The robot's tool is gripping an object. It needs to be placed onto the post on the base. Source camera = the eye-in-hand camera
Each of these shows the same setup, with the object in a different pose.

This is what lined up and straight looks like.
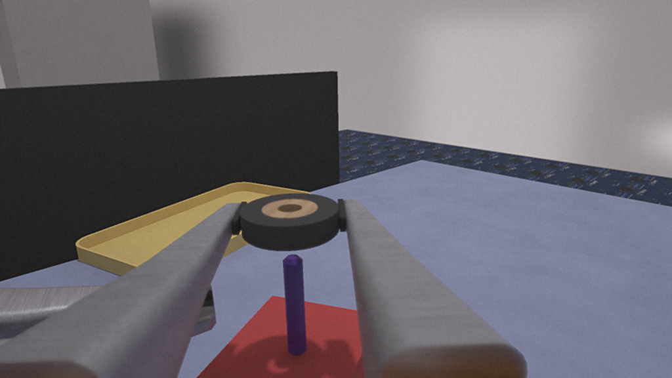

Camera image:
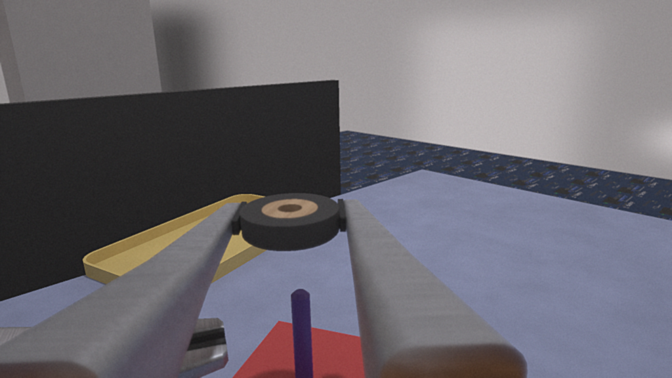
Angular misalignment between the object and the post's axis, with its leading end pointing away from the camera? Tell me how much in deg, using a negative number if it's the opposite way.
0

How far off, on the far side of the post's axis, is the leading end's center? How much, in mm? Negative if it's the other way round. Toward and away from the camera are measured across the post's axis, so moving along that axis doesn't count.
-1.7

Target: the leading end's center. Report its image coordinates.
(291, 231)

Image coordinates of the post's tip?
(300, 291)

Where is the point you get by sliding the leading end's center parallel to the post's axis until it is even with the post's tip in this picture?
(294, 294)

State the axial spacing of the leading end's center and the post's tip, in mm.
28.1 mm

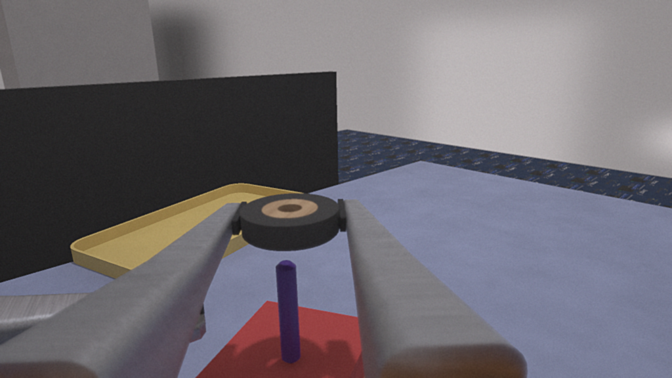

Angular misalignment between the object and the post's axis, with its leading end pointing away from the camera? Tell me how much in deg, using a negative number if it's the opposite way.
0

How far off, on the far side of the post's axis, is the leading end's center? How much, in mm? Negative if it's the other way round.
+4.0

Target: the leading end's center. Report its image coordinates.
(291, 231)

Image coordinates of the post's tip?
(285, 262)

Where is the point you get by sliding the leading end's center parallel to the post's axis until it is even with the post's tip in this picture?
(292, 257)

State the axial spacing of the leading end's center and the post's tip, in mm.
11.4 mm

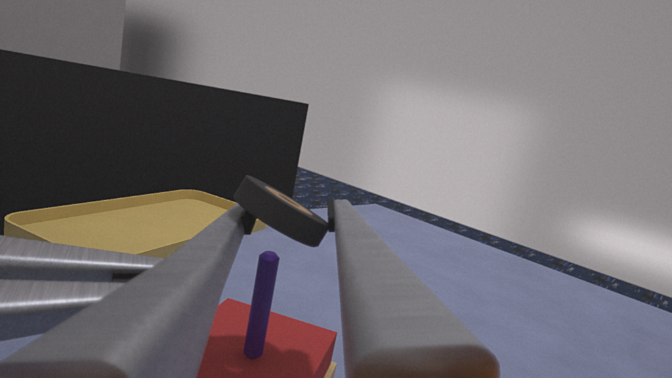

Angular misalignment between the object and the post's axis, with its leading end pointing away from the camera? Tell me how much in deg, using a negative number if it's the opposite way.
-9

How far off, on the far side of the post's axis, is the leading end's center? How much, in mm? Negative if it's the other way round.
+1.4

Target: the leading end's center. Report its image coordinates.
(275, 222)

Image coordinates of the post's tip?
(270, 252)

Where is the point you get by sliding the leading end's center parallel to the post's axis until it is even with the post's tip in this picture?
(270, 251)

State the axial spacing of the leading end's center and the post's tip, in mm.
12.5 mm

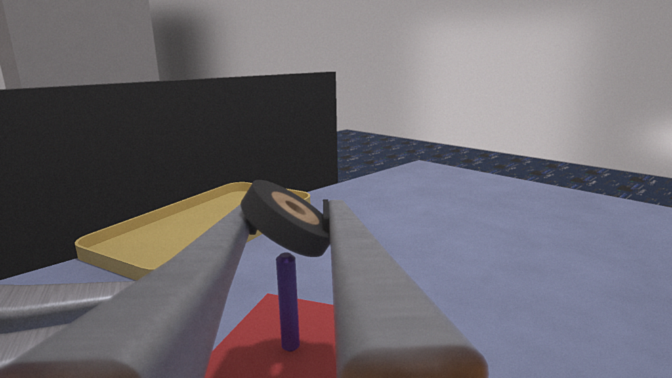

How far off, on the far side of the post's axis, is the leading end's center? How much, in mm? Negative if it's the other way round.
-4.6

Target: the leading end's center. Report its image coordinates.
(282, 227)

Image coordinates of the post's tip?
(285, 254)

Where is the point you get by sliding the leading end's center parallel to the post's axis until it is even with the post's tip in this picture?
(284, 259)

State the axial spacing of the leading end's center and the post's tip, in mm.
13.9 mm

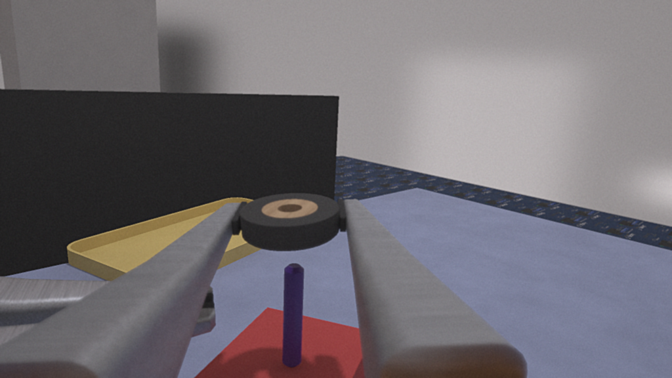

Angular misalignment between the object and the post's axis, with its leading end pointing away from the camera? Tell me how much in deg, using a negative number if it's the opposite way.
+3

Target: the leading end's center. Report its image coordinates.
(291, 231)

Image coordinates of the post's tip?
(294, 265)

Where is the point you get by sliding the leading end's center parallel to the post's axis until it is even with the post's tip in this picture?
(290, 265)

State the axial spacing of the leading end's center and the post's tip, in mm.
14.5 mm

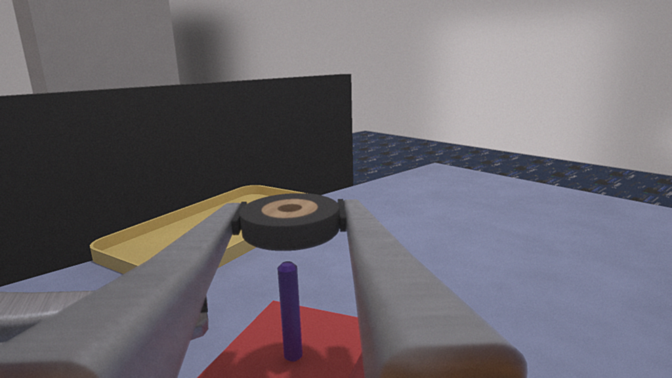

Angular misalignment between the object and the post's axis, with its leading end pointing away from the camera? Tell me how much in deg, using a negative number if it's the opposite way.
0

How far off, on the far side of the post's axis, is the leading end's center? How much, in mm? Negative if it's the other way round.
-1.1

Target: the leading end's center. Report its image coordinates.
(291, 231)

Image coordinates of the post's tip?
(287, 263)

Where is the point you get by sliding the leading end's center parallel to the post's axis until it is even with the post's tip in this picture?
(293, 264)

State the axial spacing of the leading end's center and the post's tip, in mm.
14.5 mm

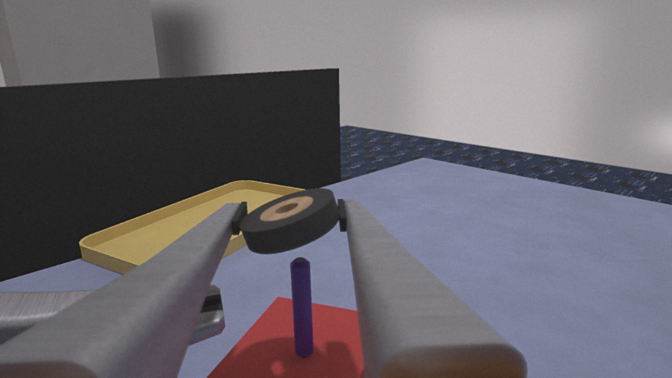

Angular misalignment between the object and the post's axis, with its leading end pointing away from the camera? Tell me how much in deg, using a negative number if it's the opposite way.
-2

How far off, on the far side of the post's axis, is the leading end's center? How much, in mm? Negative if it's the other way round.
+0.3

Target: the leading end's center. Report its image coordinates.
(294, 230)

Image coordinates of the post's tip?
(299, 259)

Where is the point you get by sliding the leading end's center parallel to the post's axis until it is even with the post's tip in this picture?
(296, 259)

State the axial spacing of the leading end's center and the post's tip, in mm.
12.7 mm
